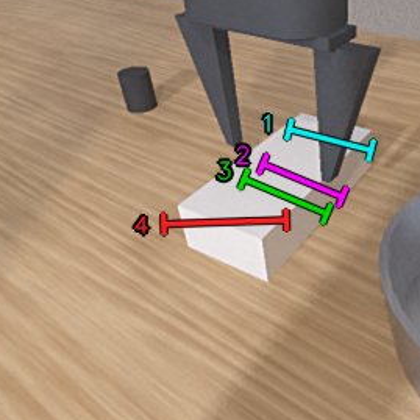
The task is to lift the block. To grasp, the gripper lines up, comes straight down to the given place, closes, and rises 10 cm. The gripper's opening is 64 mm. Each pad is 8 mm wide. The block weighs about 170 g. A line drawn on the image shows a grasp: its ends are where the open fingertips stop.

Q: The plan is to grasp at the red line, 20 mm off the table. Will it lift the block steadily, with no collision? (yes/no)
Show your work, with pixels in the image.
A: Open fingertips: [163, 224] and [286, 220]
Way in: a finger hits the block at [285, 204].
Answer: no
